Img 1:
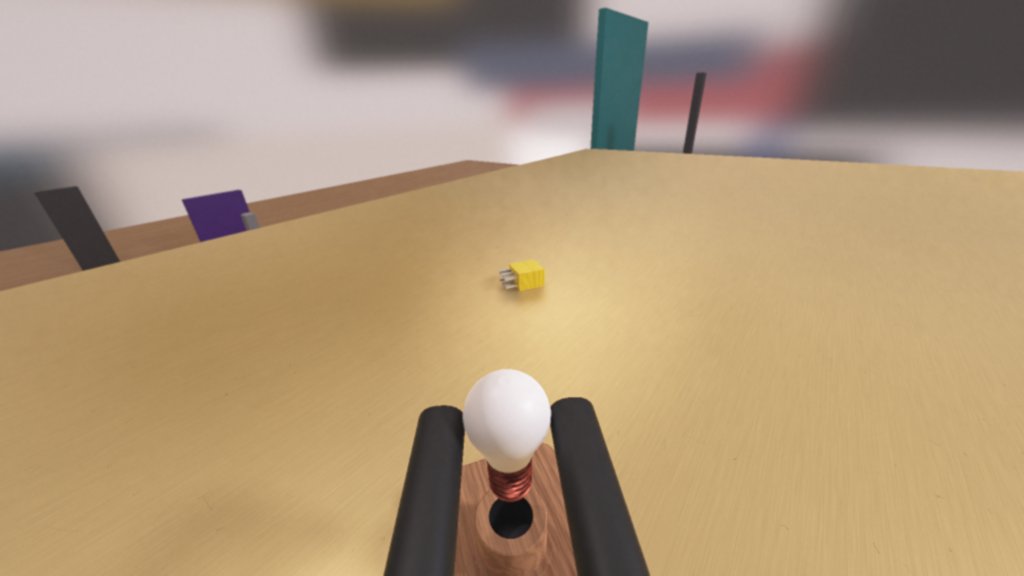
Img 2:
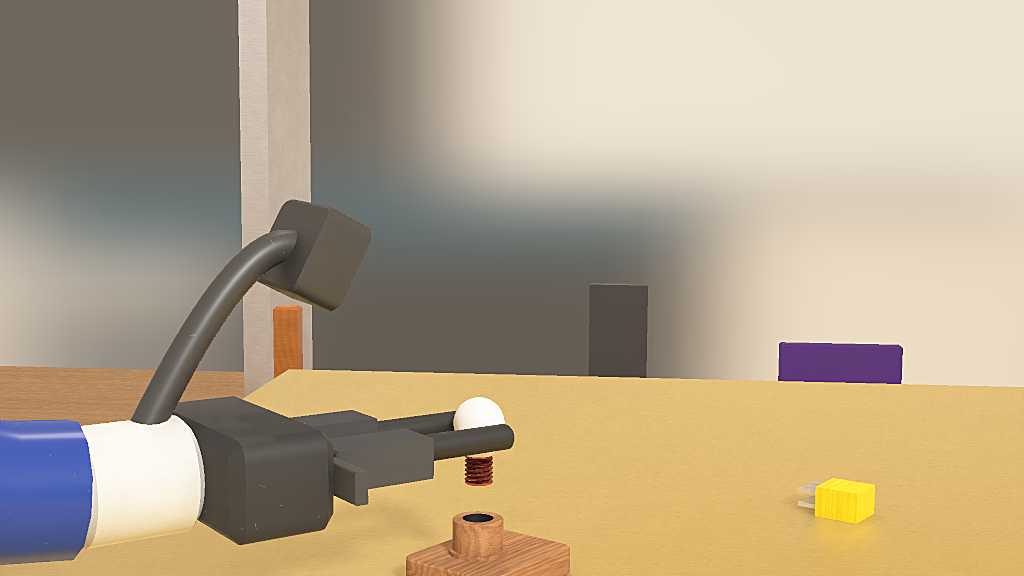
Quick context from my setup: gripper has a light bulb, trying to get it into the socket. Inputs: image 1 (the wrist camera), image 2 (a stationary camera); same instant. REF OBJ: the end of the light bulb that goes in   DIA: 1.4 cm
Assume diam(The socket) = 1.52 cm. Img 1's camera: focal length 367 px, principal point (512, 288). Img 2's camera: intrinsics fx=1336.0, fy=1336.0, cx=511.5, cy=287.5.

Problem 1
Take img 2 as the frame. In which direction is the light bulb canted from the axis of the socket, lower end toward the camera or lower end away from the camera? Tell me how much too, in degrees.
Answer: 0°

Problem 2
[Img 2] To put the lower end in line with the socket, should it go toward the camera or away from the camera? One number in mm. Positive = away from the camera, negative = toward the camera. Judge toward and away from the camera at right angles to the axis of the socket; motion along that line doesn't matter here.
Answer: 0

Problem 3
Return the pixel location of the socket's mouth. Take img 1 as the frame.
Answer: (511, 515)

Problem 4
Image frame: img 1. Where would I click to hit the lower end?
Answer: (510, 481)

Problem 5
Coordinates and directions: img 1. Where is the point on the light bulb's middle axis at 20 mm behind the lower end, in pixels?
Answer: (508, 437)

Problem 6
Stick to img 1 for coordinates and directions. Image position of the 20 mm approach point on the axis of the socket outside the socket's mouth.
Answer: (508, 476)

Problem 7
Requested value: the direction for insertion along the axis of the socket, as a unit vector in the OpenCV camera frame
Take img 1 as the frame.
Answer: [0.03, 0.89, 0.46]

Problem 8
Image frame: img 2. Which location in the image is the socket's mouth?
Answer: (477, 518)

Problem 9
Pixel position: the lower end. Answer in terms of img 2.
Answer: (478, 482)

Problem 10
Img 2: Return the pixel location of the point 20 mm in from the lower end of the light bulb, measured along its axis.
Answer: (478, 441)

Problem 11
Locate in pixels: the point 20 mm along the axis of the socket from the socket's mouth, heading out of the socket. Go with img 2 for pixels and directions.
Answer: (478, 477)

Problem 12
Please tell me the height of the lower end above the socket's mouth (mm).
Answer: 18

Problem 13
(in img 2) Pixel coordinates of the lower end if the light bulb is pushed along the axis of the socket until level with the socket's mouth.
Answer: (478, 518)

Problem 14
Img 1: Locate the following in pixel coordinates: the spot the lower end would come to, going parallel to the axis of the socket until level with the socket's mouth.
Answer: (512, 514)
